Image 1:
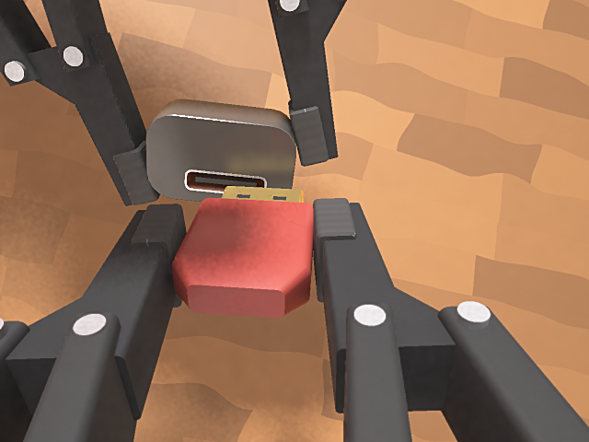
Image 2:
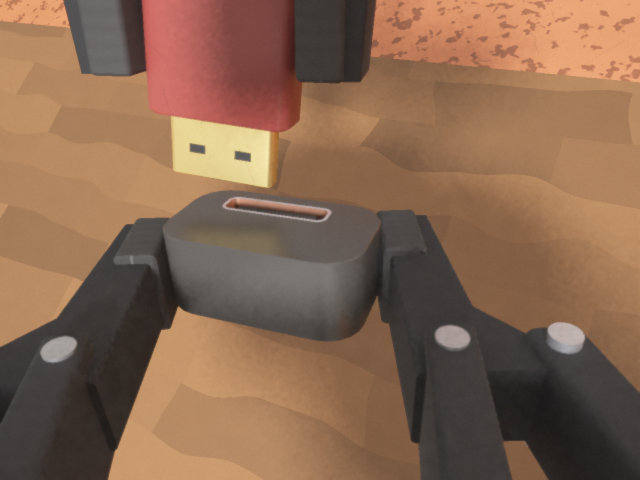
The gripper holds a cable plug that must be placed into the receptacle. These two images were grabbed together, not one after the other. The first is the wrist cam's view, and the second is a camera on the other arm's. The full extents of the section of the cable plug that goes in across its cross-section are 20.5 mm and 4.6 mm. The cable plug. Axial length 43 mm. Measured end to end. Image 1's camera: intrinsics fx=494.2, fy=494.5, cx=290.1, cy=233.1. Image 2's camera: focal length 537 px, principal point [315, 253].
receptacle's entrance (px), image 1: [225, 183]
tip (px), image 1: [264, 195]
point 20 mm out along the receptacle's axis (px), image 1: [217, 217]
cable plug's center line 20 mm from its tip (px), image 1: [253, 235]
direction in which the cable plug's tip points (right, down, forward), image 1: [0.08, -0.52, 0.85]
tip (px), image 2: [224, 176]
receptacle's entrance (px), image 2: [276, 208]
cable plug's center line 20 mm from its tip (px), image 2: [225, 70]
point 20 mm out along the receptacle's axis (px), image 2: [269, 106]
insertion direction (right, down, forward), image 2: [0.02, 0.87, 0.50]
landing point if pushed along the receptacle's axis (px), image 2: [227, 202]
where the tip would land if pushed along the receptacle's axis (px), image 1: [265, 186]
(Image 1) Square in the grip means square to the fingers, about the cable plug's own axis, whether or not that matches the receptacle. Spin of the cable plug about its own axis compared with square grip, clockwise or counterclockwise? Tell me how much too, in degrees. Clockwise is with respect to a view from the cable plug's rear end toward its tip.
3° clockwise
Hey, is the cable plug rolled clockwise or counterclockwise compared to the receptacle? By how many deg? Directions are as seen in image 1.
6° counterclockwise
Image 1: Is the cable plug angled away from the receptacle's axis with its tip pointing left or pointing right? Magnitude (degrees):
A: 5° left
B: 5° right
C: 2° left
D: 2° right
B
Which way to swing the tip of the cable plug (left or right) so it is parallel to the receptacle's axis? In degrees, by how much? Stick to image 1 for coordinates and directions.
5° left
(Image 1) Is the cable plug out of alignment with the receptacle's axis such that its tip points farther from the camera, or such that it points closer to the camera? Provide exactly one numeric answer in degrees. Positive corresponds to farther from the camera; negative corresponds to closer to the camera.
-3
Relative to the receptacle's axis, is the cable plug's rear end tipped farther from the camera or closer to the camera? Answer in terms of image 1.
farther
